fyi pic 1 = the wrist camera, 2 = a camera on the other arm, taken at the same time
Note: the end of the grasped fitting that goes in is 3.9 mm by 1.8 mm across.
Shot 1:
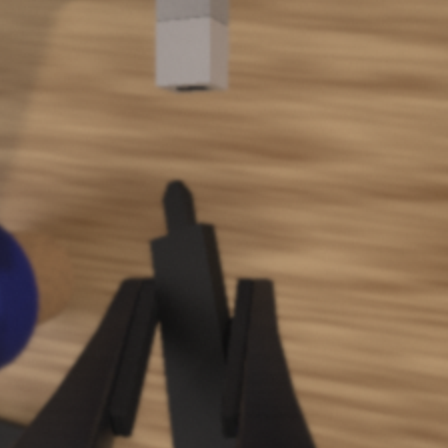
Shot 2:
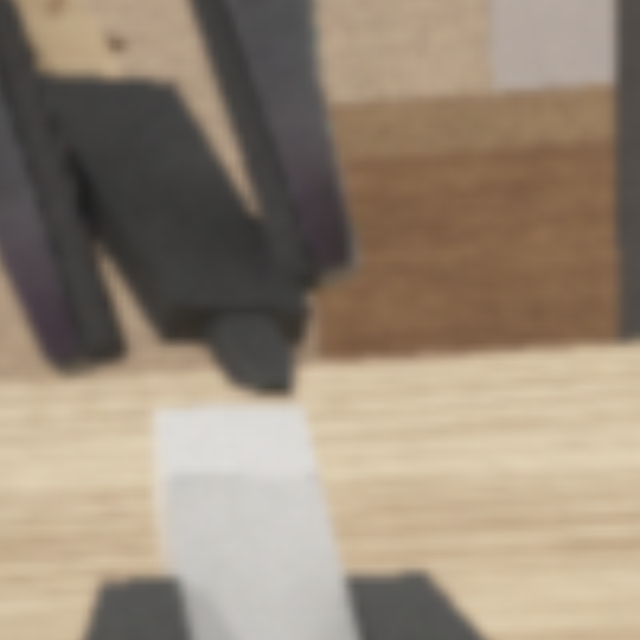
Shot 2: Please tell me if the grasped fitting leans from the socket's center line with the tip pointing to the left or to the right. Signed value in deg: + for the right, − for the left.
12
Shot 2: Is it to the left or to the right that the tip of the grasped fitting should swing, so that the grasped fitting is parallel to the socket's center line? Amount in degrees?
Left, 12°
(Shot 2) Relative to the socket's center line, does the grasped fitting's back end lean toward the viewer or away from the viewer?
Toward
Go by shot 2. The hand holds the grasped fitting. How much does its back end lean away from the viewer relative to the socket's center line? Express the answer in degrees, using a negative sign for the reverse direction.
-11
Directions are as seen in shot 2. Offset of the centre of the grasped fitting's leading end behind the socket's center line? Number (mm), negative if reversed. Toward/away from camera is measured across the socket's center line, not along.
2.4
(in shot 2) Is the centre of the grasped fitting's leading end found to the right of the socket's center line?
Yes
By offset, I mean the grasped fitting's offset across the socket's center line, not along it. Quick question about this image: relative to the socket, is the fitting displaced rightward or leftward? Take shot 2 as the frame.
It's displaced rightward.
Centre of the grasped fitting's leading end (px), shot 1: (173, 181)
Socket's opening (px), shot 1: (192, 88)
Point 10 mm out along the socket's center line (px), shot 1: (192, 174)
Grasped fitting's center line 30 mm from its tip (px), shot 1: (211, 433)
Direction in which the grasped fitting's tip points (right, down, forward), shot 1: [-0.17, -0.97, 0.19]
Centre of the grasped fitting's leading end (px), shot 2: (277, 390)
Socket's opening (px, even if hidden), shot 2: (227, 452)
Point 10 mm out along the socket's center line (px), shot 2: (211, 365)
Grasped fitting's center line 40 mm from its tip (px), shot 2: (64, 51)
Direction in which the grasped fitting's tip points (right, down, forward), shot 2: [0.25, 0.61, -0.75]
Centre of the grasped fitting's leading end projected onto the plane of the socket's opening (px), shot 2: (298, 484)
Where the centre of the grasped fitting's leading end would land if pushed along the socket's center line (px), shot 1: (174, 92)
